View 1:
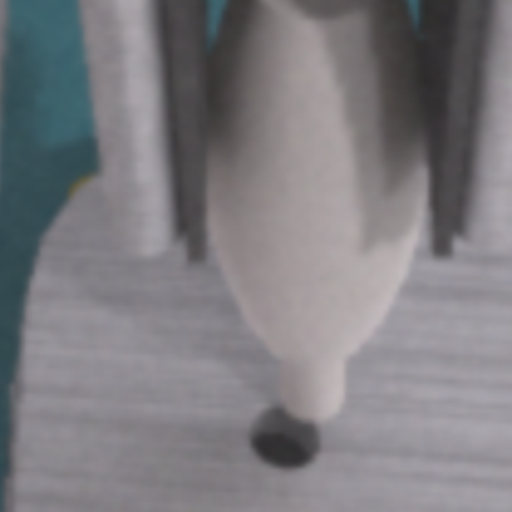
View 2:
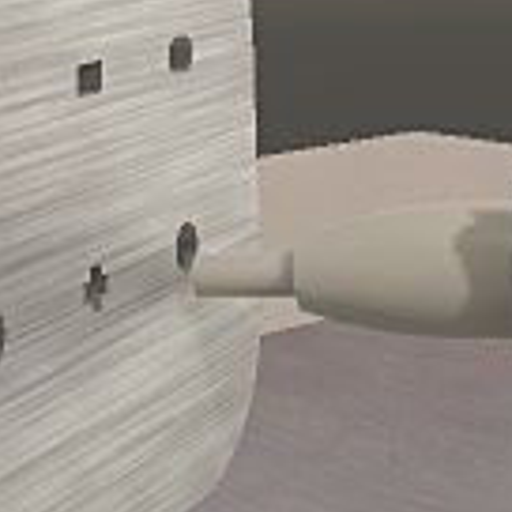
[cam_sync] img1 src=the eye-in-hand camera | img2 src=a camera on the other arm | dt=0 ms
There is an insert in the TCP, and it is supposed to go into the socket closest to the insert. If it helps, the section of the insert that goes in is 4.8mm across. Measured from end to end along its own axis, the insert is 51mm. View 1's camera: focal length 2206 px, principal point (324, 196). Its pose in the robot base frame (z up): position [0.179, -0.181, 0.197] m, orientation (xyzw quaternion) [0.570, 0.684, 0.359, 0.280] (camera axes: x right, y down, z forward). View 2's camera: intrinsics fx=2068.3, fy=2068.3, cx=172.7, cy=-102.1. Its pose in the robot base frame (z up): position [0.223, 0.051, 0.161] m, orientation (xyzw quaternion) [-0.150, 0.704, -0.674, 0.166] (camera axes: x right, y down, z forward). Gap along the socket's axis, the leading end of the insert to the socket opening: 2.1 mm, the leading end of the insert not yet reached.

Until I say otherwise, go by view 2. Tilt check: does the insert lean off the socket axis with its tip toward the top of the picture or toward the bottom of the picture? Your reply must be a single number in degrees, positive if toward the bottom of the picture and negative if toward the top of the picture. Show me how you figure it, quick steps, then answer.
Tip at (197, 275)
30 mm back along its center line: (470, 270)
If it were straight, that would be at (459, 295)
The difference has a component of 25.6 px toward the top of the picture
At about 9.68 px/mm, that's 25.6 / 9.68 = 2.6 mm
Its tail end leans asin(2.6 / 30) = 5° that way, so its tip points toward the bottom of the picture
Final answer: 5
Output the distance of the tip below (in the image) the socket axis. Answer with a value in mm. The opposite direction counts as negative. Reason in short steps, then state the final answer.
Tip at (197, 275), socket at (186, 247)
Gap along the axis ≈ 2.1 mm
Pushed straight in, it lands at (180, 274)
Its miss has a component of 27.7 px toward the bottom of the picture
Scale that way ≈ 9.17 px/mm
Offset = 27.7 / 9.17 = 3.0 mm
Final answer: 3.0
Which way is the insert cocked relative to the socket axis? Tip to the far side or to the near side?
Near side
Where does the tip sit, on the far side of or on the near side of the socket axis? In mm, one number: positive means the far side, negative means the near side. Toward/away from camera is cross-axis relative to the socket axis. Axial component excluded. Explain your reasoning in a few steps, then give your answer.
View 2: tip at (197, 275), socket at (186, 247)
View 1: tip at (312, 394), socket at (285, 437)
Let g be the gap along the axis, d the offset away from view 2's camera, and s the offset downward in view 2
s ≈ 3.0 mm
In view 2 it looks 1.4 mm out along the axis: 0.9 g + 0.43 d = 1.4
In view 1 it looks 0.9 mm across the axis (right is positive): -1.0 d - 0.09 s = 0.9
Solving: g = 2.1 mm, d = -1.2 mm
Final answer: -1.2
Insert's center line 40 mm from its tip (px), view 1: (316, 83)
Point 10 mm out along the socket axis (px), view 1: (310, 369)
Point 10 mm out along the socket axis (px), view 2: (269, 252)
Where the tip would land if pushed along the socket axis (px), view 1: (307, 408)
